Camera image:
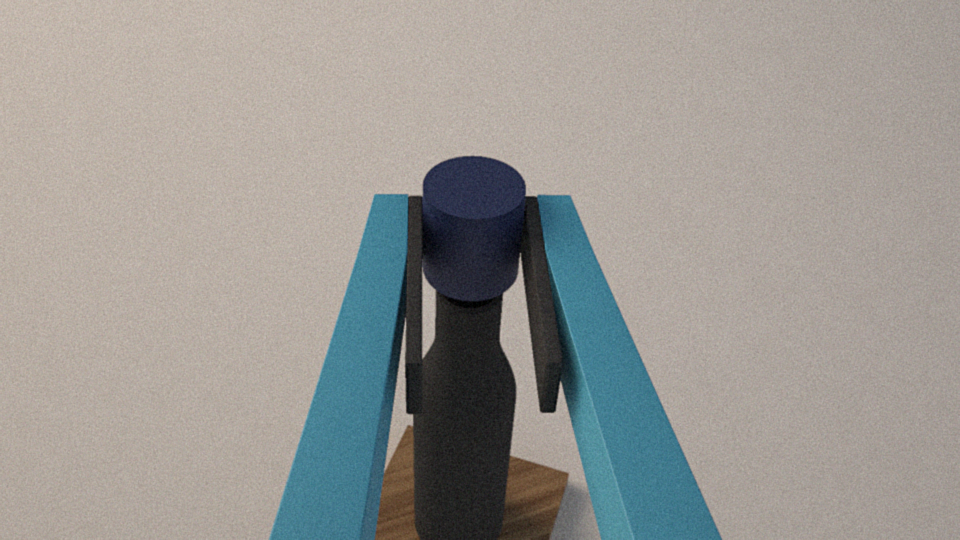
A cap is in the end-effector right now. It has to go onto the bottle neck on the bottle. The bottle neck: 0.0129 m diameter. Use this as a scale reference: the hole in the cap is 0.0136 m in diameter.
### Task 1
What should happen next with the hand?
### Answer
It's lined up and straight, so guide it straight on.
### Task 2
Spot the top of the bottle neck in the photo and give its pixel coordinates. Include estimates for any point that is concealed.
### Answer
(469, 288)
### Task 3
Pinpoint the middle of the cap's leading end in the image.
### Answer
(470, 268)
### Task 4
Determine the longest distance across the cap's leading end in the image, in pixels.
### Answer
95
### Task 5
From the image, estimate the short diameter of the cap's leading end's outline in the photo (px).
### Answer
64
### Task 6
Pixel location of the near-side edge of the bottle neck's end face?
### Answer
(468, 312)
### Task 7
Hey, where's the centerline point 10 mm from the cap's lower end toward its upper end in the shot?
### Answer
(472, 227)
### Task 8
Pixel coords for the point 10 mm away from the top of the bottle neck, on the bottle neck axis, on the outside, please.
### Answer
(471, 249)
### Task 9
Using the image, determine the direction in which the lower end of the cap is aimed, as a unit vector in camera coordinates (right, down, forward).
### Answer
[-0.04, 0.74, 0.68]
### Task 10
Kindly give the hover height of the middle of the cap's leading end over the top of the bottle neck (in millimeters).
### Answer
5.3
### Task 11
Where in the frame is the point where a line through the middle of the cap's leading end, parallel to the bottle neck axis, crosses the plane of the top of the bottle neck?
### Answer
(469, 289)
